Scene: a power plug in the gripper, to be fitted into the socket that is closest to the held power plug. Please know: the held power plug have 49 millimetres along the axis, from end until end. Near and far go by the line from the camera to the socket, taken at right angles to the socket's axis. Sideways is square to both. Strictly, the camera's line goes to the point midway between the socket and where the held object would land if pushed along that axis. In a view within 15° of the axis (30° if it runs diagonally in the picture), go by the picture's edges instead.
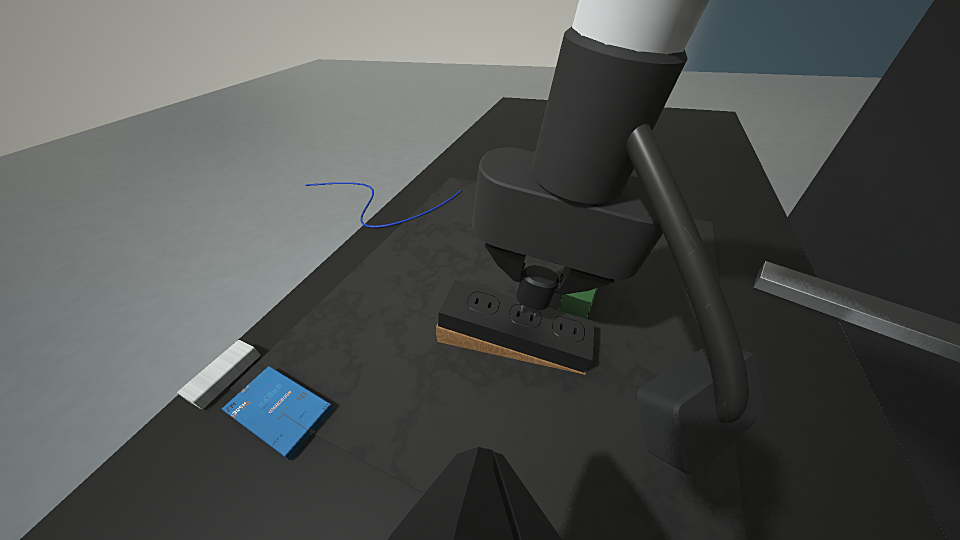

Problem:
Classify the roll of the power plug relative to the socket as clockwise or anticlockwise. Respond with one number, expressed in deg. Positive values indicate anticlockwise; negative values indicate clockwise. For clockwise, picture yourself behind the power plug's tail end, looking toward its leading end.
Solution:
0

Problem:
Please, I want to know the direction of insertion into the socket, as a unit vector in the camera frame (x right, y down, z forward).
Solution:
[-0.12, 0.70, 0.70]

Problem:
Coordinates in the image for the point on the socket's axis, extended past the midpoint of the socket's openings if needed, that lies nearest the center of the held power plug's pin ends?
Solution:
(526, 313)

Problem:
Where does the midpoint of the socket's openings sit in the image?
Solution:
(525, 315)

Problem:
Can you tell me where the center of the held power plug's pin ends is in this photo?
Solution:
(528, 311)

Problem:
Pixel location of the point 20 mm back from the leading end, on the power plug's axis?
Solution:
(533, 297)

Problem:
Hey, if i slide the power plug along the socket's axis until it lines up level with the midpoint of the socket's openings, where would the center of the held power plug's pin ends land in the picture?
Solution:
(527, 313)

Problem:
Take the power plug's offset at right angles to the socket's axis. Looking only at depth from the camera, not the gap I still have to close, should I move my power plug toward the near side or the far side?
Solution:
Toward the near side.

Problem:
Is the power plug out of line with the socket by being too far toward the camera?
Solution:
No

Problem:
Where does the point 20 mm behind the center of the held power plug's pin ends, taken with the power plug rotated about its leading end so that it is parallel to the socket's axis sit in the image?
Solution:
(533, 297)

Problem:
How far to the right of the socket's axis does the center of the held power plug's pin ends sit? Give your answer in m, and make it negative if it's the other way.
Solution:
0.001

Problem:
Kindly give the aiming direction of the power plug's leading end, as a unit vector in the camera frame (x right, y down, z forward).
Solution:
[-0.12, 0.70, 0.70]

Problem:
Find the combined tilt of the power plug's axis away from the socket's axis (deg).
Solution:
0
